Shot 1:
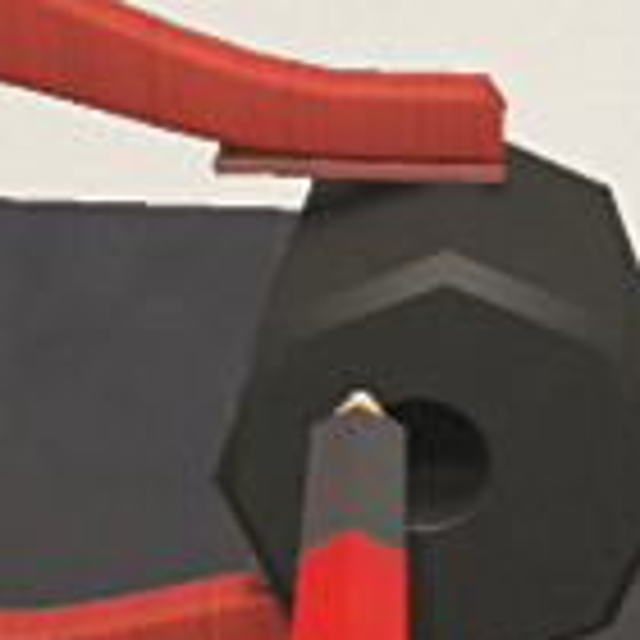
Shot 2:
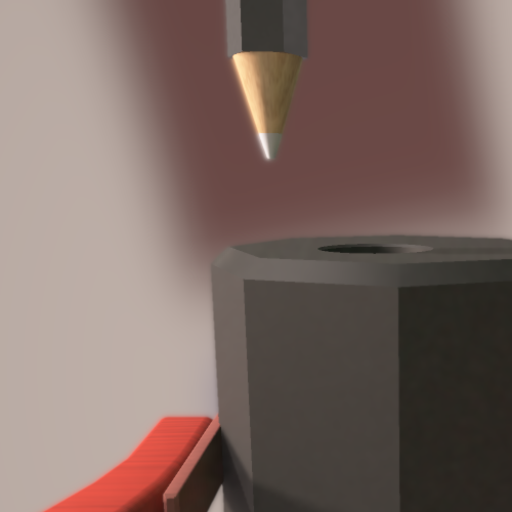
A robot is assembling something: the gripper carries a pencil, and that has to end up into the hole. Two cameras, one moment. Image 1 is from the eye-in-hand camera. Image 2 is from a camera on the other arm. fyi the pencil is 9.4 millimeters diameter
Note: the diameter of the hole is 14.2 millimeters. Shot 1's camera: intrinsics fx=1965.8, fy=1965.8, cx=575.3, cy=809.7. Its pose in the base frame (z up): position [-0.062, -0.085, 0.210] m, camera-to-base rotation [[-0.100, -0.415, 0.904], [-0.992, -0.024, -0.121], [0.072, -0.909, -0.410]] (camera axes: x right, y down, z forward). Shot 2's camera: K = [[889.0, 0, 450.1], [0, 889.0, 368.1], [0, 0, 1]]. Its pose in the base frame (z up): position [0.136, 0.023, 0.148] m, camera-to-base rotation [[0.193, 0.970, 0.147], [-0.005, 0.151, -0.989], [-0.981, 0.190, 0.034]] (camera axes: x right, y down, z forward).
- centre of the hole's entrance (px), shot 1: (420, 465)
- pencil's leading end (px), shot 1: (361, 397)
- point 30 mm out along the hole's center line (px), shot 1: (404, 613)
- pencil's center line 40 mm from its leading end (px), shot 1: (352, 610)
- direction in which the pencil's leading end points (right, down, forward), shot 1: [-0.07, -0.58, 0.81]
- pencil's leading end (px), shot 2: (271, 158)
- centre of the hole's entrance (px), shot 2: (375, 248)
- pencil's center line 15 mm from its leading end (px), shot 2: (267, 27)
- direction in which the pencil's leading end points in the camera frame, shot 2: [0.00, 0.99, 0.16]
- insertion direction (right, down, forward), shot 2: [-0.01, 0.98, 0.22]
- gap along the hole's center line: 11 mm
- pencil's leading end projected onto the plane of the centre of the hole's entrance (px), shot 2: (274, 251)
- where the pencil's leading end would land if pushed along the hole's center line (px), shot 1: (369, 351)
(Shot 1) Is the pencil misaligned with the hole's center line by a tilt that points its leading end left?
yes
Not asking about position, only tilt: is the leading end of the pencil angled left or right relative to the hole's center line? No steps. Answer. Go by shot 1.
left
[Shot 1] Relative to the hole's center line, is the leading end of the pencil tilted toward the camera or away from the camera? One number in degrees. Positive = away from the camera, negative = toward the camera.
1
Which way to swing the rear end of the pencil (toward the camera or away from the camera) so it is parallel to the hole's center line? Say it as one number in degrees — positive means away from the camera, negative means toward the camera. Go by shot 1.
1
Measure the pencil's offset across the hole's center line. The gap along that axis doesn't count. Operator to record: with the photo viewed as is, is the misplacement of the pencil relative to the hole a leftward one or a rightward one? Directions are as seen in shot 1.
Leftward
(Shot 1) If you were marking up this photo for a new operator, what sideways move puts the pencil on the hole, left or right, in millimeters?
Right, 7 mm
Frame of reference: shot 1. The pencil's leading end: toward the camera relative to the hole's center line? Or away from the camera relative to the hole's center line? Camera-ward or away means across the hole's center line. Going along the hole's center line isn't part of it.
toward
